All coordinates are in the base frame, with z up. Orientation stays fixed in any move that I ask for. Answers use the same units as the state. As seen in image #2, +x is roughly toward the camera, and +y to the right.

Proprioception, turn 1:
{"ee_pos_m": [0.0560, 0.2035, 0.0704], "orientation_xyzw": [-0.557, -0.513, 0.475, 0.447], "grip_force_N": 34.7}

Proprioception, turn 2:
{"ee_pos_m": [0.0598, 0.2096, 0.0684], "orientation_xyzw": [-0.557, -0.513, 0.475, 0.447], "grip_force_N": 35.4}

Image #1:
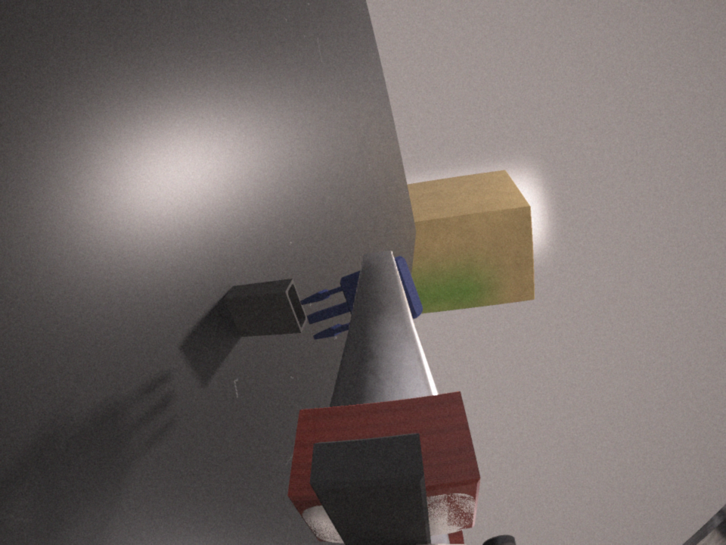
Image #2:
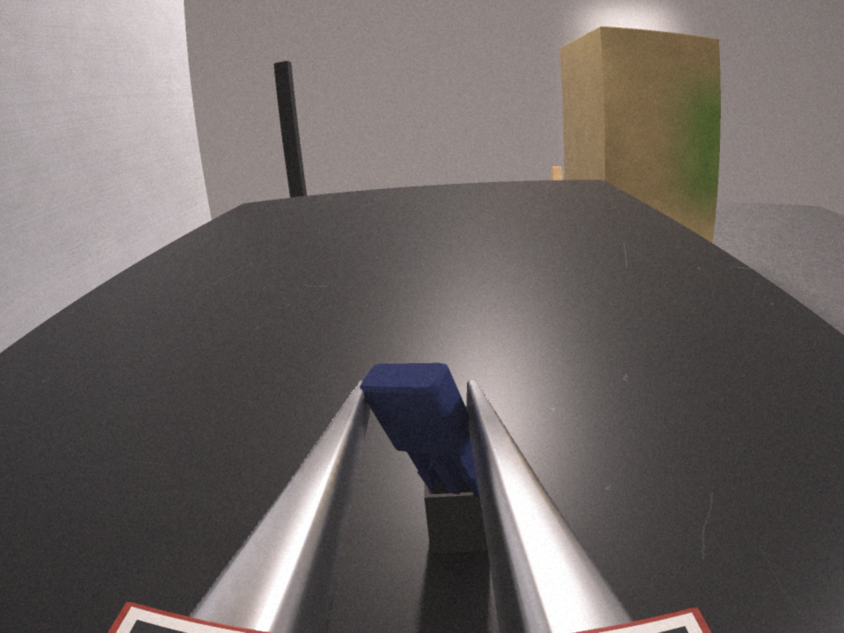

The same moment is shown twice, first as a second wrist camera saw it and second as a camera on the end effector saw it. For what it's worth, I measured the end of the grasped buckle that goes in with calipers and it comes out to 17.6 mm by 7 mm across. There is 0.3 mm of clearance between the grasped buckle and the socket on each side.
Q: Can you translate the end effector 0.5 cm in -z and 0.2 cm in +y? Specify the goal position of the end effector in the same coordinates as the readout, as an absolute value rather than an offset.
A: [0.0598, 0.2116, 0.0634]

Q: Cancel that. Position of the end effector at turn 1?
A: [0.0560, 0.2035, 0.0704]

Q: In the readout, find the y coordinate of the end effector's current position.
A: 0.2096 m
